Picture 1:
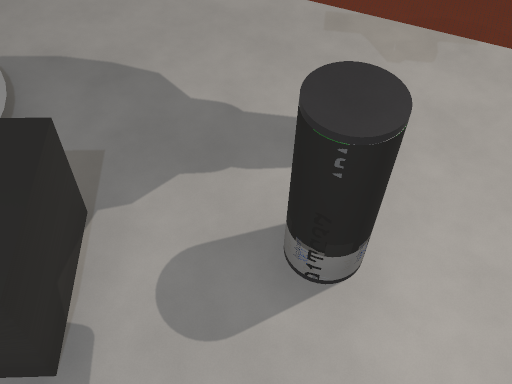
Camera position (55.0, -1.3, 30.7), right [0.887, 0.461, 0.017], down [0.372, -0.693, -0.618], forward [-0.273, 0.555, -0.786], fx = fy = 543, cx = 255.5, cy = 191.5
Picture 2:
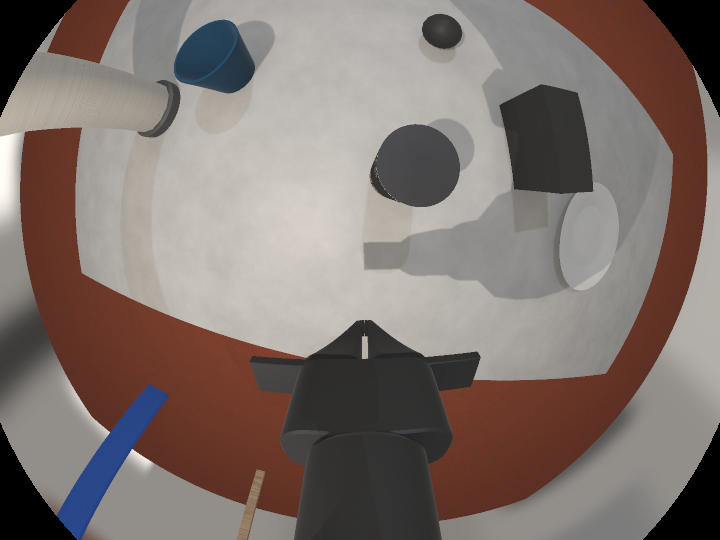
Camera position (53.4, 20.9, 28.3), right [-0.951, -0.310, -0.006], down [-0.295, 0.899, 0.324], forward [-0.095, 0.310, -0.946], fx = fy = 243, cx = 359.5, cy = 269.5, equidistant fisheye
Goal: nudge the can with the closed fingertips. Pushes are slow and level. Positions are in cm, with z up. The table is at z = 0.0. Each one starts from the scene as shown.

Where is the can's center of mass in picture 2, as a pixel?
(402, 172)

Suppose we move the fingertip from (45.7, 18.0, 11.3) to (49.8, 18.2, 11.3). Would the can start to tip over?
Yes

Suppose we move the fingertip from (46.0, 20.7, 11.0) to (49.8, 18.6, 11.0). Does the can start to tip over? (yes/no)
yes
